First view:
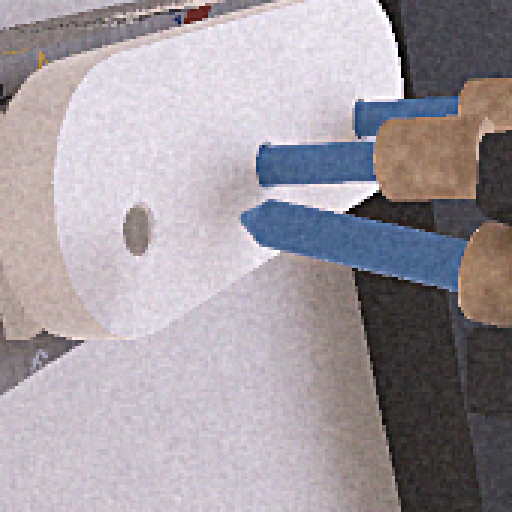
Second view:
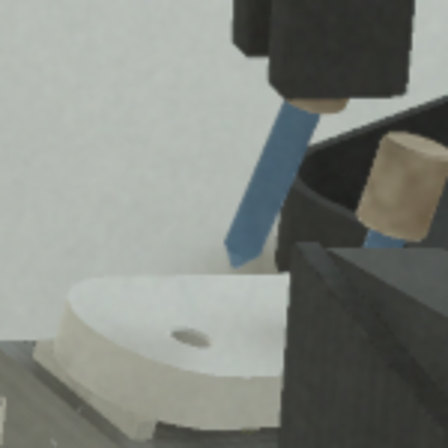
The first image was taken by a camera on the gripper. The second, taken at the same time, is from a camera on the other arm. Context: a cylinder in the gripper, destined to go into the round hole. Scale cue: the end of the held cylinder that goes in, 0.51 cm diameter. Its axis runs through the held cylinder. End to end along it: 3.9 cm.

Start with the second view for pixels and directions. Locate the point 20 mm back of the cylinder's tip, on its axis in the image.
(288, 139)
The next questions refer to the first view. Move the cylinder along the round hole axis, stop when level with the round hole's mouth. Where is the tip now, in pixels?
(157, 221)
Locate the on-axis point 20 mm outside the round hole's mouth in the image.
(311, 224)
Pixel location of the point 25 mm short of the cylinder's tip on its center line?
(461, 265)
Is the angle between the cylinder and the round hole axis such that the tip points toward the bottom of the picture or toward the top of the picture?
up
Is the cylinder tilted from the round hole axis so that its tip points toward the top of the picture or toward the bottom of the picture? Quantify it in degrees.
up, 12°
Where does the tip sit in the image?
(242, 217)
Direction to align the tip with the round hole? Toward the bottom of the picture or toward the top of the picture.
down
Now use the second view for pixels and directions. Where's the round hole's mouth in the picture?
(191, 337)
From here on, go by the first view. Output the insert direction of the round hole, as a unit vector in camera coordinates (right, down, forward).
[-0.97, -0.03, 0.26]
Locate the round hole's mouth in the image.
(139, 230)
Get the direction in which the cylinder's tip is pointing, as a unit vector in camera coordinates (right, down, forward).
[-0.93, -0.25, 0.26]
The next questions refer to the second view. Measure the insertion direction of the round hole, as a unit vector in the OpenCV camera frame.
[-0.22, 0.92, 0.32]
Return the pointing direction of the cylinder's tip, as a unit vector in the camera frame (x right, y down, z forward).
[-0.23, 0.82, 0.52]
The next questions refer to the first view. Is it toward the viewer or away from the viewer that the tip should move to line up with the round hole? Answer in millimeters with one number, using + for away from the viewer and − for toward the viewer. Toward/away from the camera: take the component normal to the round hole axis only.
-3.6
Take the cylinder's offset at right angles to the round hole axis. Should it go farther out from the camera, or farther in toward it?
Farther in toward the camera, 3.6 mm.
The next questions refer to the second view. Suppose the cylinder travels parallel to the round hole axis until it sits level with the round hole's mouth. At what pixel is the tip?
(211, 336)
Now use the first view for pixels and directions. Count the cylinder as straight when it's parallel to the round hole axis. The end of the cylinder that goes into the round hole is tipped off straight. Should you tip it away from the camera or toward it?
toward
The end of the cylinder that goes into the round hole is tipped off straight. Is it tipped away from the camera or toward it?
away
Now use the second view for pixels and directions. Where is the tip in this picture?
(234, 266)
